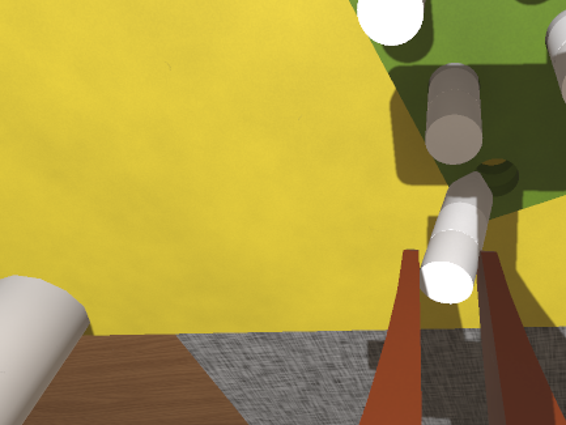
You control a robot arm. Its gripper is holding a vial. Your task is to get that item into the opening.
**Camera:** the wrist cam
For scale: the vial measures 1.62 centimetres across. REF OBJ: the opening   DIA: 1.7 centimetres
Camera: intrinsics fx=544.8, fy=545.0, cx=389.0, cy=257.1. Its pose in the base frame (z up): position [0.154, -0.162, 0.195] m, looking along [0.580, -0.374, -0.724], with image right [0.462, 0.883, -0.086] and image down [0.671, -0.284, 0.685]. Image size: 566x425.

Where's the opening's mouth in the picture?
(495, 178)

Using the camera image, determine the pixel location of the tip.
(475, 176)

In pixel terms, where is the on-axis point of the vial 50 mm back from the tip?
(450, 263)

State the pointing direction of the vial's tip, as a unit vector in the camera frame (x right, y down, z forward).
[0.27, -0.63, 0.73]

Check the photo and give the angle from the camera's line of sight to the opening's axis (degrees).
35°

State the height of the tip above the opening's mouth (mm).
1.8 mm

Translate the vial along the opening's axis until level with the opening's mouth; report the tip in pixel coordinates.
(475, 173)

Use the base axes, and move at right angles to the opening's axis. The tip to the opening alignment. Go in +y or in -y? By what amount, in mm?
+y, 5.8 mm

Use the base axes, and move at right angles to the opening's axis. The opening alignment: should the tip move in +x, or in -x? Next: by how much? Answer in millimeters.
+x, 4.9 mm

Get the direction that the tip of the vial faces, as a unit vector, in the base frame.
[0.12, 0.14, -0.98]

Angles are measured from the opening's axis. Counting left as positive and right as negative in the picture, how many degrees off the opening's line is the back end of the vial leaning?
10°

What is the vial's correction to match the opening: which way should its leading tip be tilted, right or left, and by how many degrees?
Left, 10 degrees

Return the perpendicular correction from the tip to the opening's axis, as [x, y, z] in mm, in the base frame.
[4.9, 5.8, 0.0]

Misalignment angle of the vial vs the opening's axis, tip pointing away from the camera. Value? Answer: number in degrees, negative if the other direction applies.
+4

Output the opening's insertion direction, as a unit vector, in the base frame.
[0.00, 0.00, -1.00]

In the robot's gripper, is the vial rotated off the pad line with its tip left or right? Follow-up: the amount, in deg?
right, 14°

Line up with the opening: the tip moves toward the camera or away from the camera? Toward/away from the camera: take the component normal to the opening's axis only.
away

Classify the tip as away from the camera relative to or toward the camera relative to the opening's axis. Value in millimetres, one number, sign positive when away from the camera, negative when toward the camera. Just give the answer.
-3.0

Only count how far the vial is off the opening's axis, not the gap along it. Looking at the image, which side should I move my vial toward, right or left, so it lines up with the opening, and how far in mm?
Right, 7.1 mm

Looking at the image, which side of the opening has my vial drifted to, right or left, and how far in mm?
Left, 7.1 mm

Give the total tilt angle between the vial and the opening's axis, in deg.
11°
